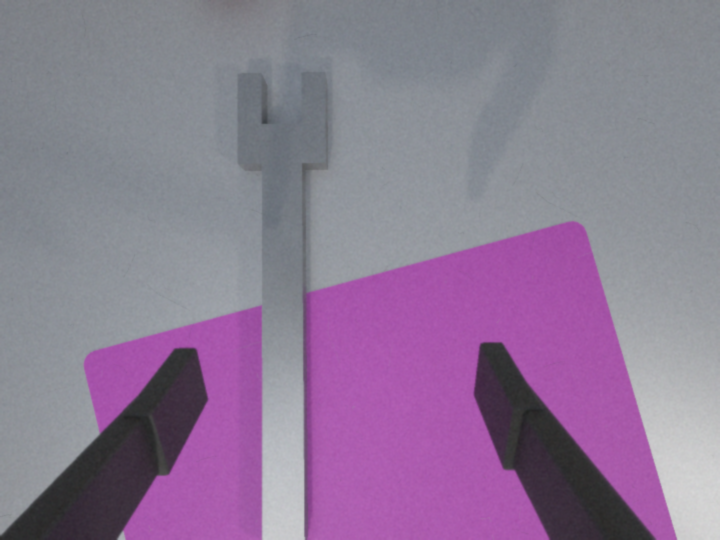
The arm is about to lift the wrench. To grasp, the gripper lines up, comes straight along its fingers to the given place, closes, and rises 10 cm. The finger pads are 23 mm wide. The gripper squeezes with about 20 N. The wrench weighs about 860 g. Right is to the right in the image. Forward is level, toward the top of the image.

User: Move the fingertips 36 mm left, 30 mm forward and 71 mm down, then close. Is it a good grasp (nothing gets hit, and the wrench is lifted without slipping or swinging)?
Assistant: Yes
